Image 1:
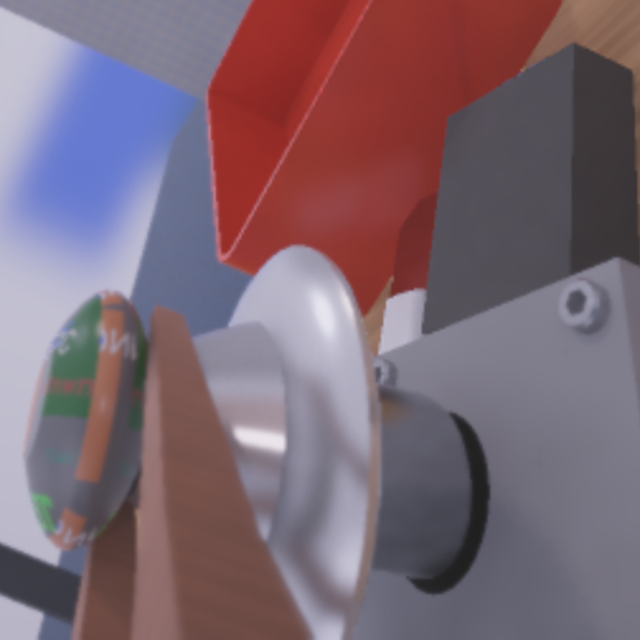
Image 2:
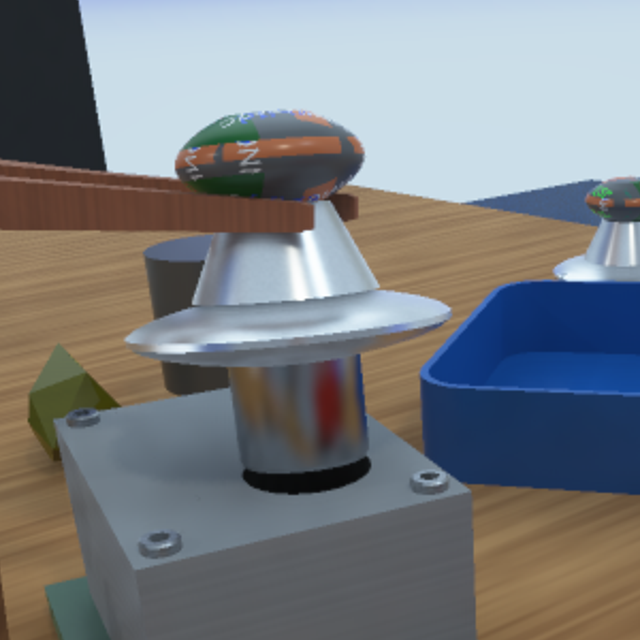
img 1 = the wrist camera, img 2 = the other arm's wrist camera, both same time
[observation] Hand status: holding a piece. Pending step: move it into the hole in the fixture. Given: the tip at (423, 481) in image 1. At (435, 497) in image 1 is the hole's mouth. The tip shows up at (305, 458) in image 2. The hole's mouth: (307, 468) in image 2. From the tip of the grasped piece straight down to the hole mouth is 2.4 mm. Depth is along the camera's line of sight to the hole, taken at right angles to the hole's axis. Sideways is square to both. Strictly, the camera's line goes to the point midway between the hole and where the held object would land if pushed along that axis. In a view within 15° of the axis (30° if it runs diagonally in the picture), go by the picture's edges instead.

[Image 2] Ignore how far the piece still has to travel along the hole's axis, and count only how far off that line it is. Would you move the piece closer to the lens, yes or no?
No

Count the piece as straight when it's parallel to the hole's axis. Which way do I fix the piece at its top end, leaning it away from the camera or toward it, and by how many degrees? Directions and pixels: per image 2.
Toward the camera, 9.9°

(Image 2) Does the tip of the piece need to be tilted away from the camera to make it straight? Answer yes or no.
yes
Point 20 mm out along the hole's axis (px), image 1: (315, 444)
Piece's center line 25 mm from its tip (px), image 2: (289, 321)
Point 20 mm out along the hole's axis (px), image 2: (296, 364)
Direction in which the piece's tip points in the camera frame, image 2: [0.08, 0.95, 0.30]
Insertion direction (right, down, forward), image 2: [0.05, 0.89, 0.46]
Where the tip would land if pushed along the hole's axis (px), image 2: (307, 471)
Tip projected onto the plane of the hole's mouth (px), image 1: (437, 487)
